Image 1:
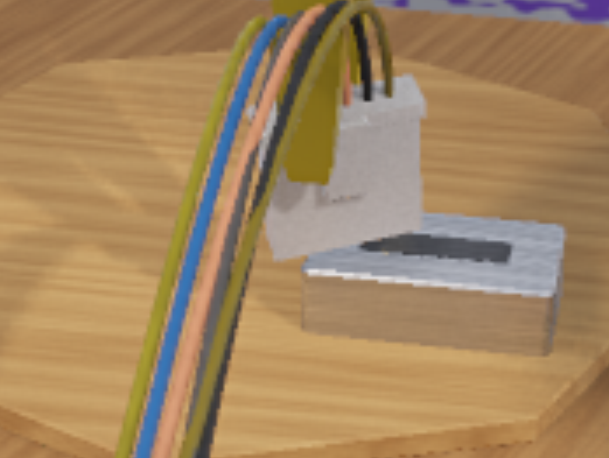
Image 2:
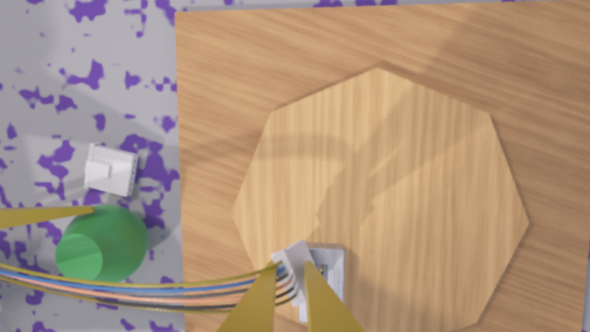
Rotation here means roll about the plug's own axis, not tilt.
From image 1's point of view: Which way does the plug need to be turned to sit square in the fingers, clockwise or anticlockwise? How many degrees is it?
clockwise, 25 degrees
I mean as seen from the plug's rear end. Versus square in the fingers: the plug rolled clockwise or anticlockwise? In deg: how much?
anticlockwise, 25 degrees
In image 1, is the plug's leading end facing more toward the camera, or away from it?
away
